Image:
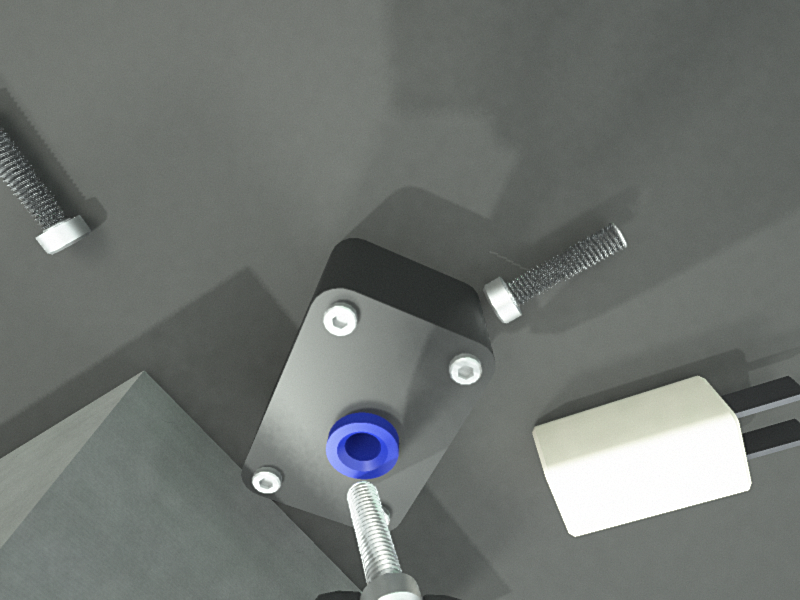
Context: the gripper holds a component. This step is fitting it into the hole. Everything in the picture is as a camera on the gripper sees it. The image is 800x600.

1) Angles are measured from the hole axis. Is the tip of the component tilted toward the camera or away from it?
away
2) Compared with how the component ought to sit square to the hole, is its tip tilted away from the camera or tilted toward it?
Away from the camera
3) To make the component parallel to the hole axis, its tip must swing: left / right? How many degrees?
Right, 14°
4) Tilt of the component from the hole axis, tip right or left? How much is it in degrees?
Left, 14°
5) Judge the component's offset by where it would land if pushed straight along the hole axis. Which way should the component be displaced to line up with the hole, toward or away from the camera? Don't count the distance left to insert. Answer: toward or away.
toward
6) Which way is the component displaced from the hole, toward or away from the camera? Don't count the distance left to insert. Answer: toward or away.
away
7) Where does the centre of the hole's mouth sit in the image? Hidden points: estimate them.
(362, 451)
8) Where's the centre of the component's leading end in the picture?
(361, 492)
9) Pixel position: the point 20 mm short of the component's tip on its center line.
(383, 573)
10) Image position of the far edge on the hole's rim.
(360, 465)
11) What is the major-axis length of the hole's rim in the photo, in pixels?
37 px
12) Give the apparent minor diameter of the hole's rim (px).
29 px
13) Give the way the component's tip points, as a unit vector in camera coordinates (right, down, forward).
[-0.23, -0.33, 0.91]
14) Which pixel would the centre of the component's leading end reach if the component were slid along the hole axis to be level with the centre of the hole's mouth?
(362, 489)
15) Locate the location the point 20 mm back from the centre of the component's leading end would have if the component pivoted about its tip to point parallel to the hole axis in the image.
(351, 585)
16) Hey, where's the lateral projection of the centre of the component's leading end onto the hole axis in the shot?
(361, 455)
